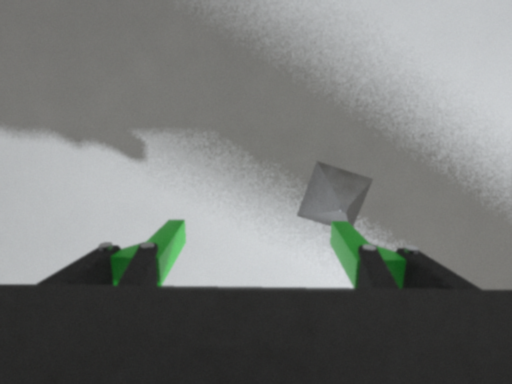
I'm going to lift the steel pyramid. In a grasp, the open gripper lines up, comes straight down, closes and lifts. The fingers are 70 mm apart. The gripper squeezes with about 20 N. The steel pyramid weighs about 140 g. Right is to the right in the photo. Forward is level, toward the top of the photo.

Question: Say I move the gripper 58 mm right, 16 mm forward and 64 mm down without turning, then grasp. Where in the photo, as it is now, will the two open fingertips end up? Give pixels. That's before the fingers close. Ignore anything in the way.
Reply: [292, 173] and [396, 174]

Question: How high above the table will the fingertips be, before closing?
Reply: 15 mm

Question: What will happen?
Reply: The fingers miss it, and close on air.

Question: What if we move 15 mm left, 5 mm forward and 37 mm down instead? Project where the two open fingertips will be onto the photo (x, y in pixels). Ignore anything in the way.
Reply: [174, 201] and [291, 202]

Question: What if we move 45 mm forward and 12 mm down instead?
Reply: [185, 134] and [330, 135]

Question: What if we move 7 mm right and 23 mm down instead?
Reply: [207, 215] and [332, 217]

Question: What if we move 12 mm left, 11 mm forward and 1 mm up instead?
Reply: [157, 210] and [306, 211]

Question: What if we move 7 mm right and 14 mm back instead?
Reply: [201, 257] and [342, 259]

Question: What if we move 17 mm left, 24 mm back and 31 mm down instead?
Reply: [171, 249] and [287, 250]

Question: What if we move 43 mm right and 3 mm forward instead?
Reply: [275, 226] and [421, 227]

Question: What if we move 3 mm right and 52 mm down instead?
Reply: [209, 201] and [317, 202]
